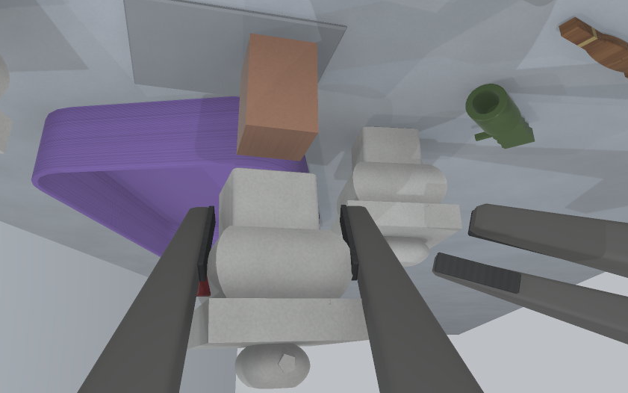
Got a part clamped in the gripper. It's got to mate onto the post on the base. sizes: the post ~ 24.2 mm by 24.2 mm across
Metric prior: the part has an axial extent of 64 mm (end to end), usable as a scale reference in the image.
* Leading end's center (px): (265, 185)
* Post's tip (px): (275, 144)
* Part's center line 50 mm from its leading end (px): (269, 335)
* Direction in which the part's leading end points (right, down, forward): [-0.03, -0.93, 0.38]
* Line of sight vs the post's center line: 65°

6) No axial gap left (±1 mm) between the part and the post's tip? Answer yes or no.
No
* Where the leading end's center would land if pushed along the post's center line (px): (266, 152)

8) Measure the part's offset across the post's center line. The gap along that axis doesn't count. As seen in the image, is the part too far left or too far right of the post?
Too far left

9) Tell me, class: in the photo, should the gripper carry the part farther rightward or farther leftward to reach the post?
It should carry it farther rightward.

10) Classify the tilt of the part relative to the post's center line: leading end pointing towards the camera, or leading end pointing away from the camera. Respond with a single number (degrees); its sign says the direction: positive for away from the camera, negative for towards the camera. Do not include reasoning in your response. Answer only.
0

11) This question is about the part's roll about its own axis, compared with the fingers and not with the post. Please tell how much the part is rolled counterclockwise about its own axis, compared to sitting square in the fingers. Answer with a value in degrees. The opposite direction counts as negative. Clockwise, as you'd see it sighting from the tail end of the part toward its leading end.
-17

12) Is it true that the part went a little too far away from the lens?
Yes

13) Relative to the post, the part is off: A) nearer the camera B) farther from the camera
B
